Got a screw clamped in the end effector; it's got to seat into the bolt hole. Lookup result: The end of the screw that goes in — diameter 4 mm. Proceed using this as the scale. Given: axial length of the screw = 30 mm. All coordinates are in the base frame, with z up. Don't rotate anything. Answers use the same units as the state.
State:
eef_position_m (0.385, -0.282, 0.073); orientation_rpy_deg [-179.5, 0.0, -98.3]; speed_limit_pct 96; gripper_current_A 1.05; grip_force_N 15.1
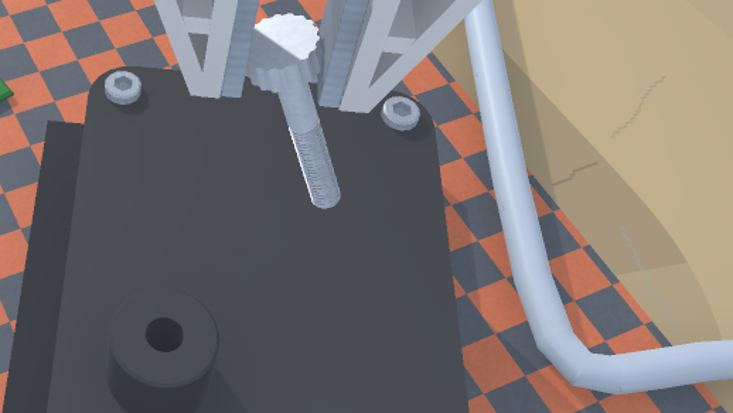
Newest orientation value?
[-179.5, 0.0, -98.3]

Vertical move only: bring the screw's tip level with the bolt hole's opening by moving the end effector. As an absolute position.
(0.385, -0.282, 0.066)

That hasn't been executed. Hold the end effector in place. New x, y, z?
(0.385, -0.282, 0.073)
